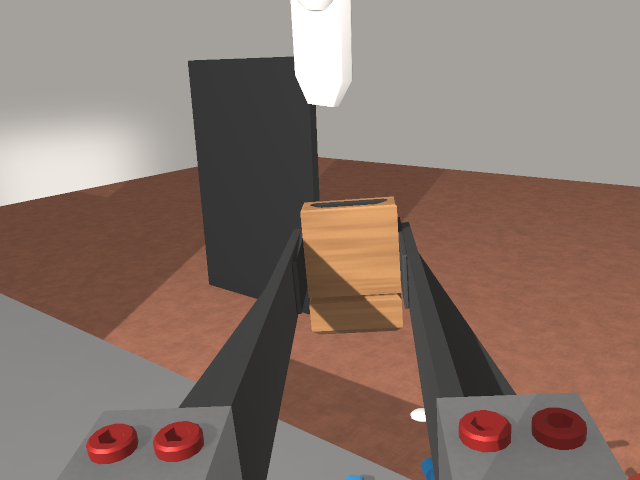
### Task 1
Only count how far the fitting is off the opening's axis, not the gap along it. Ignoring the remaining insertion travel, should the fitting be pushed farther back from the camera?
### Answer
No.
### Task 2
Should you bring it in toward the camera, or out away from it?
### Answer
In toward the camera
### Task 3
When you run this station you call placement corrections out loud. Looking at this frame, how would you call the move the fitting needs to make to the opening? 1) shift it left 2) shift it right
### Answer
2
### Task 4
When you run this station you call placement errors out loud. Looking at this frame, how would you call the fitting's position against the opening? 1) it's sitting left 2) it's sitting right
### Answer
1
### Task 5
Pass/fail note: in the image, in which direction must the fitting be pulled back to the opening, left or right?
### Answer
Right
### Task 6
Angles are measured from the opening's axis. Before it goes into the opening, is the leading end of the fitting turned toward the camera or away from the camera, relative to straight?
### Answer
away
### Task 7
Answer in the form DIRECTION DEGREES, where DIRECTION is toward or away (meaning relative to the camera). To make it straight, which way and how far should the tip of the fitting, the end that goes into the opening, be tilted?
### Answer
toward 10
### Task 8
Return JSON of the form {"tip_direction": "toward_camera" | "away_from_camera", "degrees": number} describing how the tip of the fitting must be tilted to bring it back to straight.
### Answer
{"tip_direction": "toward_camera", "degrees": 10}
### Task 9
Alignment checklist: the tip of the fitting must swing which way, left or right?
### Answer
right
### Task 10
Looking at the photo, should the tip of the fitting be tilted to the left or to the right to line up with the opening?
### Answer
To the right.
